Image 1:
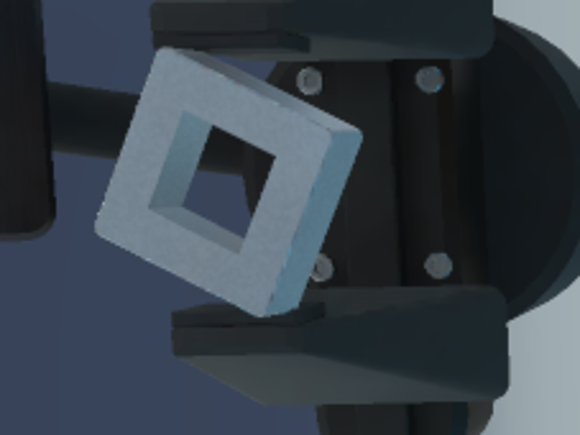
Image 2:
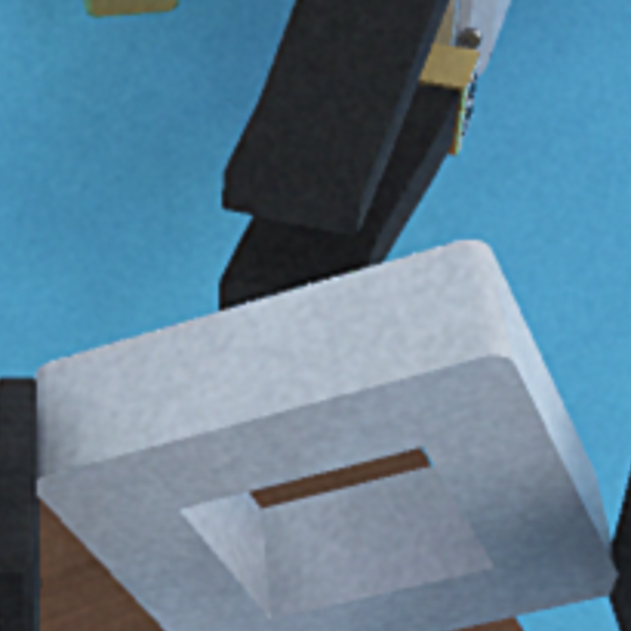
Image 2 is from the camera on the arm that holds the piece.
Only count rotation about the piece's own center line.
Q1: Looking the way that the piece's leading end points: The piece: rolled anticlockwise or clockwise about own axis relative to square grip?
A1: Anticlockwise
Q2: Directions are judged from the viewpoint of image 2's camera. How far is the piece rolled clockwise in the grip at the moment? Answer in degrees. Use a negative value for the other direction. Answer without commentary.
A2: -26.0
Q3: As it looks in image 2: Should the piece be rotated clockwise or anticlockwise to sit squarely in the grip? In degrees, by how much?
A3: Clockwise, 26.0°
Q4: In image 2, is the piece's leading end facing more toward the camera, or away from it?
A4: Away
